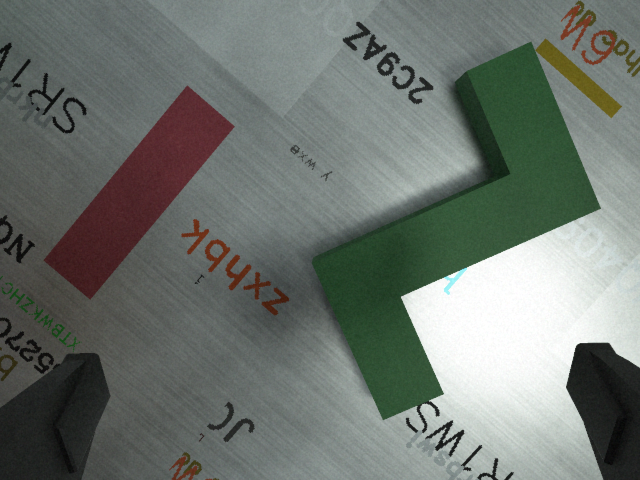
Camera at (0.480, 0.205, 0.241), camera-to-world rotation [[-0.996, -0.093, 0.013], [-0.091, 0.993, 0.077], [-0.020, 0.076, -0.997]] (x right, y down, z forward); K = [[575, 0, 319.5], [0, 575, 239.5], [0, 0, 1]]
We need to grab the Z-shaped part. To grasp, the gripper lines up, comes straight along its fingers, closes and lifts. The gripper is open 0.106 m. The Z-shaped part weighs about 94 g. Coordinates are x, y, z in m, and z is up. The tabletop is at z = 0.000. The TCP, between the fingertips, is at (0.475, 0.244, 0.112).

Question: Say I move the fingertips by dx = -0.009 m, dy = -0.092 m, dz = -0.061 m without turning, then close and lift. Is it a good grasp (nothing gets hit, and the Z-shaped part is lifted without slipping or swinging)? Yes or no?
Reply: No
